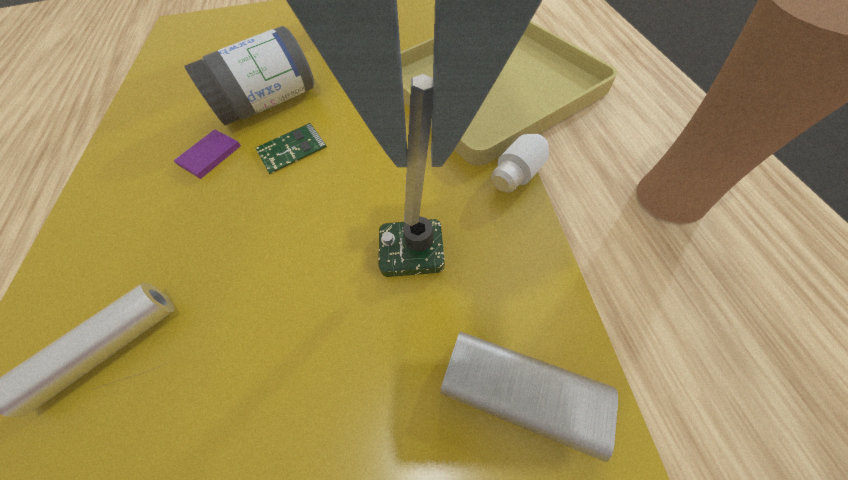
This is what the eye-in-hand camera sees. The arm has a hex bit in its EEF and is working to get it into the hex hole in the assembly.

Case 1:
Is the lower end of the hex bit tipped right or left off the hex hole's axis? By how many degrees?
Left, 8°
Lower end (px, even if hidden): [411, 219]
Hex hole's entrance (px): [417, 228]
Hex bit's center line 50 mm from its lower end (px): [417, 147]
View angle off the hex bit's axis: 32°
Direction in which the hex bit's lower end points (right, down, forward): [-0.08, 0.48, 0.88]
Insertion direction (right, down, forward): [0.06, 0.51, 0.86]
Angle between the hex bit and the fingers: 9°
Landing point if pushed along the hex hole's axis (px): [412, 228]
